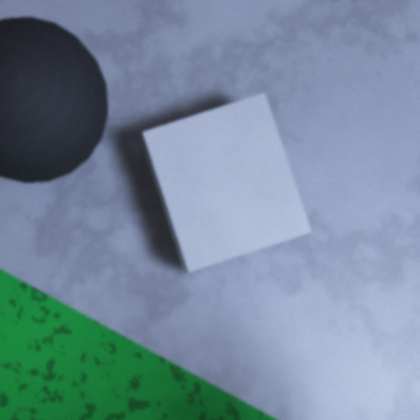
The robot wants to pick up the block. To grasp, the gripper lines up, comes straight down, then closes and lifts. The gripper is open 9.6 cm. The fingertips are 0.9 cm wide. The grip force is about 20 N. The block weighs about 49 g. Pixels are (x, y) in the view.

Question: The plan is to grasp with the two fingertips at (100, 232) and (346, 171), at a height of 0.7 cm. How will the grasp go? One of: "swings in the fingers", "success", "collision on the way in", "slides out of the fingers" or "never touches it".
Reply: success
